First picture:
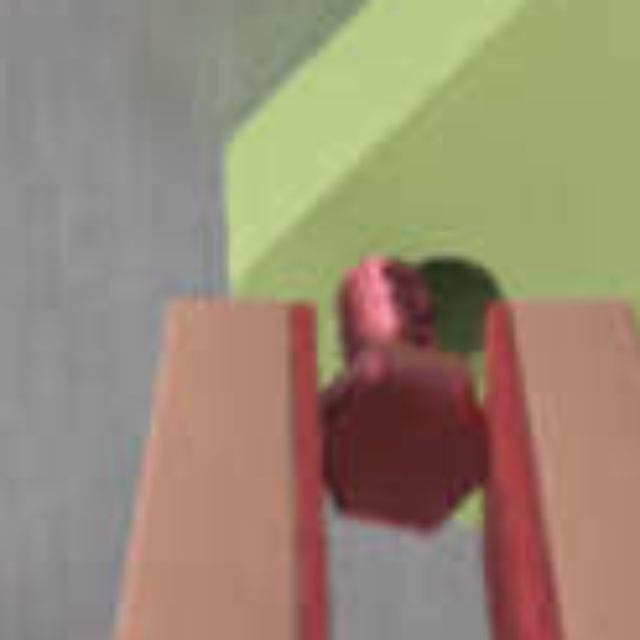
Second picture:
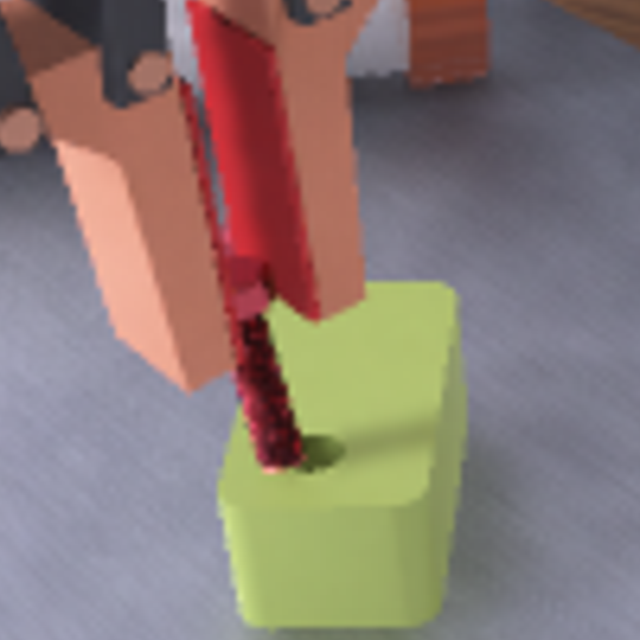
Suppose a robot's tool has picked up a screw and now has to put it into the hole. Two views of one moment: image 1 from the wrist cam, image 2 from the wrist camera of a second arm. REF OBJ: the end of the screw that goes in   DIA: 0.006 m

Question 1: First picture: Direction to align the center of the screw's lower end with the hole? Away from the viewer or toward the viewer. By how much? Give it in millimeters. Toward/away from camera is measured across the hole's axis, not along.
Away, 2 mm

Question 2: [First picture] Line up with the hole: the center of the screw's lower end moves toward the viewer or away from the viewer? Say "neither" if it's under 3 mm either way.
neither

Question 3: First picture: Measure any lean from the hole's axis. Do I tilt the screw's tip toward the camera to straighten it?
Yes.

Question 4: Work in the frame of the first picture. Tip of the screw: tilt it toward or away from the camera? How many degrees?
Toward, 10.1°
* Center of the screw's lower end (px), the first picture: (383, 299)
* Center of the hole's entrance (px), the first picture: (444, 309)
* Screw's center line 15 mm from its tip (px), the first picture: (394, 380)
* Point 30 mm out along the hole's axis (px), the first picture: (488, 572)
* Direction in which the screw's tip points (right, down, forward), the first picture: [0.00, -0.22, 0.98]
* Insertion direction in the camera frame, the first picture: [-0.02, -0.38, 0.92]
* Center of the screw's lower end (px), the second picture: (282, 459)
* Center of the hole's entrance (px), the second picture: (314, 452)
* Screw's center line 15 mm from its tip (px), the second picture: (252, 356)
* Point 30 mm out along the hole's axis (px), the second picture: (283, 256)
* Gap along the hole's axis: 1 mm
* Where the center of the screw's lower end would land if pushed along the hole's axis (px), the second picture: (283, 462)
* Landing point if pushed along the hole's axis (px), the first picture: (382, 295)
